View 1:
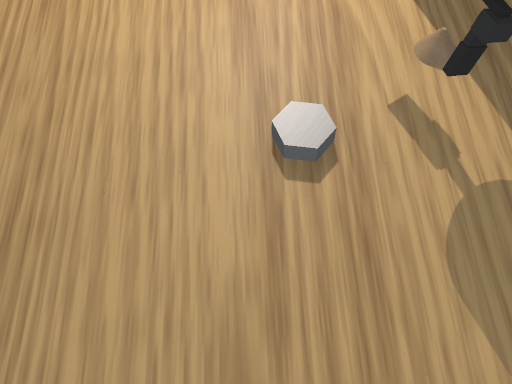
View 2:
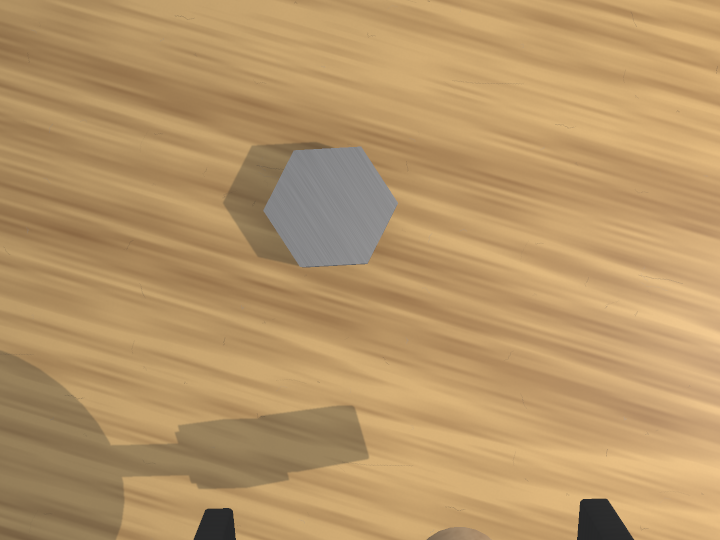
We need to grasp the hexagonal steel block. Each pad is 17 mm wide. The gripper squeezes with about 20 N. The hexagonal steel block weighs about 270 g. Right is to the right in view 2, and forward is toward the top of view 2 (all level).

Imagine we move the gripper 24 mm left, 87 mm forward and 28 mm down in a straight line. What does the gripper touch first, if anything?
Nothing
